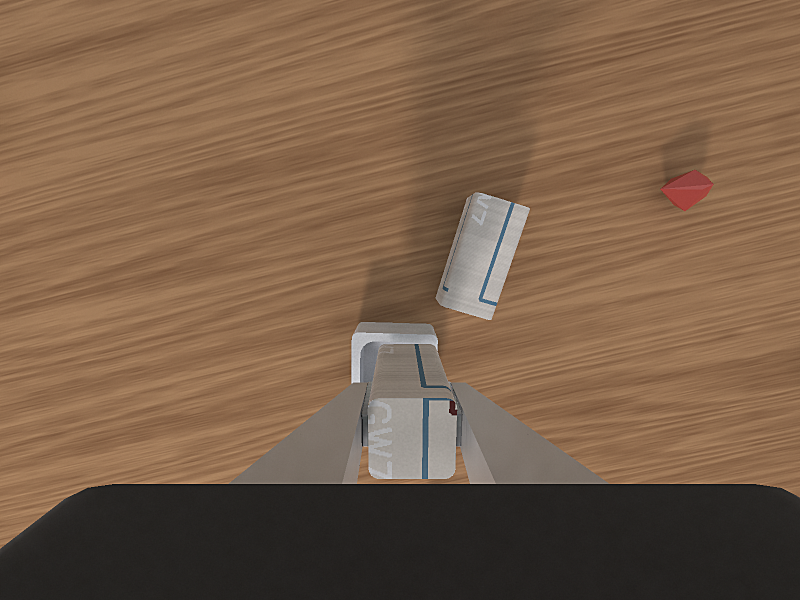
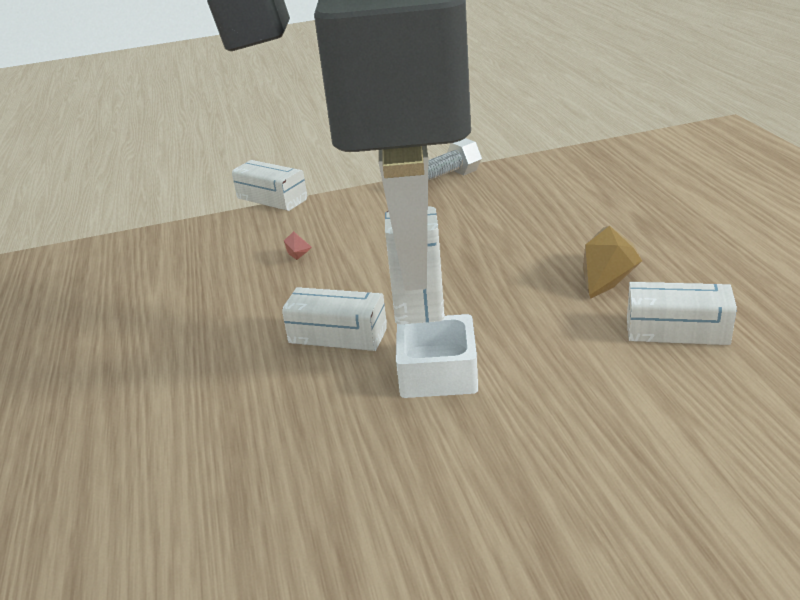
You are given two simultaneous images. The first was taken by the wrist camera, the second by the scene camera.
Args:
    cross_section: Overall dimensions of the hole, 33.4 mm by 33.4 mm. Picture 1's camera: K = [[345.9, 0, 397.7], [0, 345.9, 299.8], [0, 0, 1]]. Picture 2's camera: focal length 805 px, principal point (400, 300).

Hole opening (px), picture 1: (393, 374)
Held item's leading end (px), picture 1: (407, 371)
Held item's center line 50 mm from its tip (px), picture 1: (411, 432)
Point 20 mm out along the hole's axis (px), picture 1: (393, 392)
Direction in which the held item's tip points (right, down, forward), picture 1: [0.00, -0.17, 0.99]
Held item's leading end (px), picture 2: (419, 309)
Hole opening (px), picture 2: (435, 338)
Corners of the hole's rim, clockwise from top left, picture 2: (404, 322), (464, 318), (468, 354), (404, 359)
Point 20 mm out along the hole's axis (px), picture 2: (432, 307)
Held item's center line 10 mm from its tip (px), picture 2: (417, 293)
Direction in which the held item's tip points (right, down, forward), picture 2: [0.09, 0.84, 0.53]
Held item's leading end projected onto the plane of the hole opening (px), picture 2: (421, 332)
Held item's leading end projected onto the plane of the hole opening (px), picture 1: (406, 360)

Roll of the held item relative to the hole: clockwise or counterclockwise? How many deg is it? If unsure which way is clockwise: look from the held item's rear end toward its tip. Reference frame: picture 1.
Counterclockwise, 1.7°

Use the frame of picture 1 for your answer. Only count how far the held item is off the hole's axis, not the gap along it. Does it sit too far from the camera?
No.

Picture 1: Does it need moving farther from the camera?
Yes.

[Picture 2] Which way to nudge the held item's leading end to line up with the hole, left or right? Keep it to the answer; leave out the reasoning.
Right
